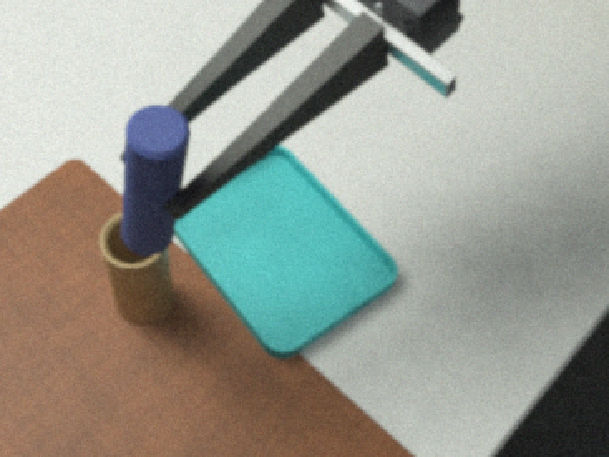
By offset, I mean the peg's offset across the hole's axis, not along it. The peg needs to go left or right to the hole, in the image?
Left
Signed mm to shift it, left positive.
7.3 mm
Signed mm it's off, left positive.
-7.3 mm
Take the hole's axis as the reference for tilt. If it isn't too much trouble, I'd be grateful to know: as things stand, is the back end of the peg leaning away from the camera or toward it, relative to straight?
Toward
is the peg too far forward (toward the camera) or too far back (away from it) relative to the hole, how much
too far forward, 14.4 mm
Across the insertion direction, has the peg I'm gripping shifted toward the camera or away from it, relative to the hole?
It has shifted toward the camera.
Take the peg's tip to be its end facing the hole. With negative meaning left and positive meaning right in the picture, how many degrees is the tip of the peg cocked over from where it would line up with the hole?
-6°
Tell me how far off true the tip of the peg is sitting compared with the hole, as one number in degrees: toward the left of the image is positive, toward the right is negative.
6°
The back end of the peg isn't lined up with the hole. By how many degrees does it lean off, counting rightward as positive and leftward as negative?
+6°
